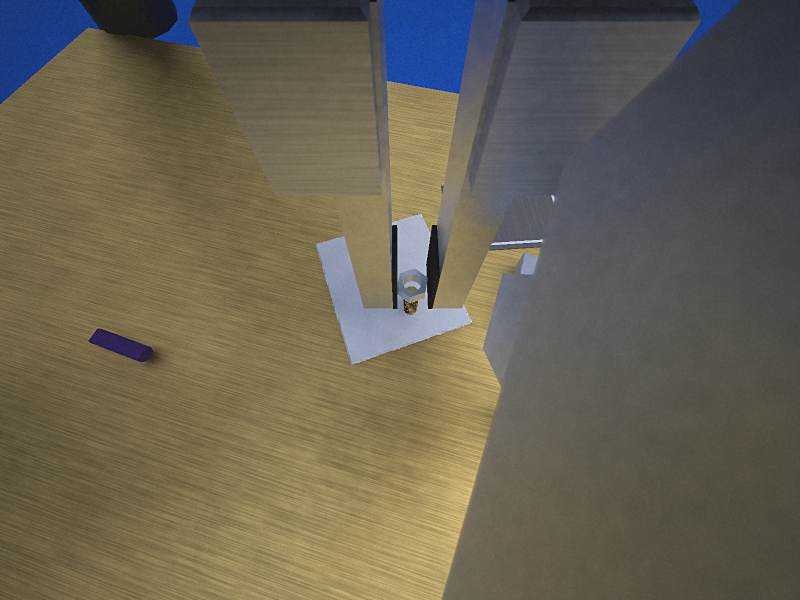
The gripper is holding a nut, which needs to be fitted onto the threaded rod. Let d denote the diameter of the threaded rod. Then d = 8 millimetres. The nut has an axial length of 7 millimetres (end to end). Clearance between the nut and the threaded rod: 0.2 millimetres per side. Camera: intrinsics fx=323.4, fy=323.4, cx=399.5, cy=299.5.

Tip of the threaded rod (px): (411, 292)
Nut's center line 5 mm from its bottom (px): (412, 284)
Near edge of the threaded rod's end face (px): (410, 299)
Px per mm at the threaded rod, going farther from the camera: 1.8
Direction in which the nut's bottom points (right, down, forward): [0.00, 0.40, 0.92]
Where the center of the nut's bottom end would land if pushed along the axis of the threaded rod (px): (411, 300)
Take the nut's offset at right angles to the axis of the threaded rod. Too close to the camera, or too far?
Too close.
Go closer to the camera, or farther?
Farther.
